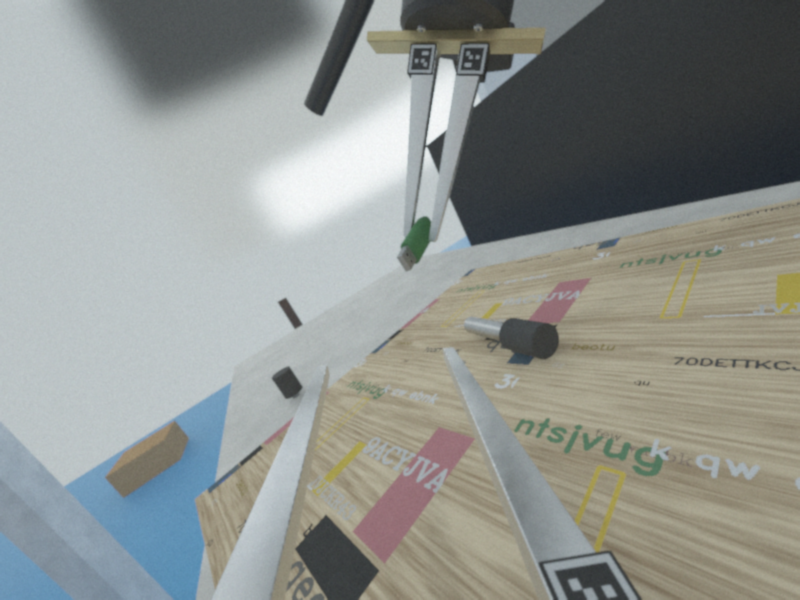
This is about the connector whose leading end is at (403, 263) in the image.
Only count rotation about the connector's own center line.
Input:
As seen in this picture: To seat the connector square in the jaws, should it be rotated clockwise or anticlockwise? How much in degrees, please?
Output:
Clockwise, 32 degrees
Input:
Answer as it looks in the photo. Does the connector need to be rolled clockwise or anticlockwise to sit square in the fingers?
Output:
Clockwise
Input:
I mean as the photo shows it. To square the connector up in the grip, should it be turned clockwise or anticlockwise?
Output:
Clockwise
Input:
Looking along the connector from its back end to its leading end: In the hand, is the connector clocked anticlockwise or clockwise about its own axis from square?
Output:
Clockwise
